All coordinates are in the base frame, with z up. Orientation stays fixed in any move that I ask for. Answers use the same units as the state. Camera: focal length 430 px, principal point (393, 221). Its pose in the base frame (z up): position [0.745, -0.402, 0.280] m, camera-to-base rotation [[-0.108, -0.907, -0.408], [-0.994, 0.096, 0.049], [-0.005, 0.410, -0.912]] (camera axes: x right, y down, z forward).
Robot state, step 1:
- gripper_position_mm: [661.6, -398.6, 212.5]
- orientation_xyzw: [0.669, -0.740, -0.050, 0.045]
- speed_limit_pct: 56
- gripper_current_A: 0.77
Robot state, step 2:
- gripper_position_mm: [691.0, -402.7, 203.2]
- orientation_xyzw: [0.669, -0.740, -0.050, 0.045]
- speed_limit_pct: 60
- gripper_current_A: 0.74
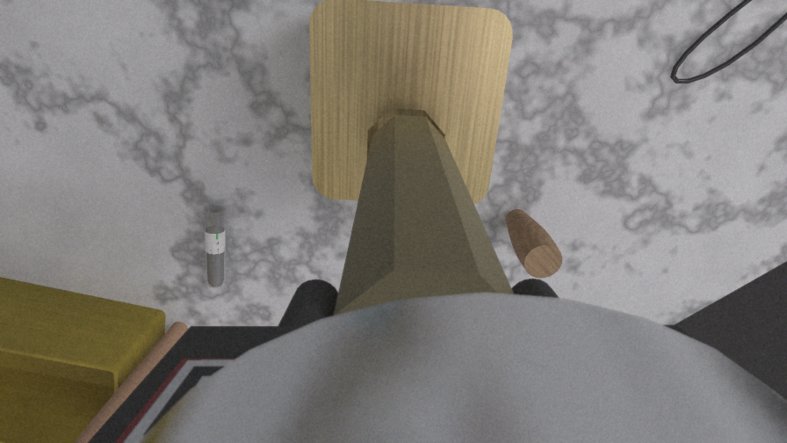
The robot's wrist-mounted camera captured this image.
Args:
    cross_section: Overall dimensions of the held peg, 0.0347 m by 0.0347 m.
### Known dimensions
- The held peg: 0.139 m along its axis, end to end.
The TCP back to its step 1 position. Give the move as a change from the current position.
[-29.4, 4.1, 9.3]
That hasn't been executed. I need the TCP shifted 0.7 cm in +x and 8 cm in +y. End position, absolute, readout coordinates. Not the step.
[698.0, -322.7, 203.2]
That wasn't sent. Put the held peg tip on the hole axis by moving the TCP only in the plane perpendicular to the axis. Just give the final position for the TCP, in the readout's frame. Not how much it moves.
[688.8, -401.6, 203.2]
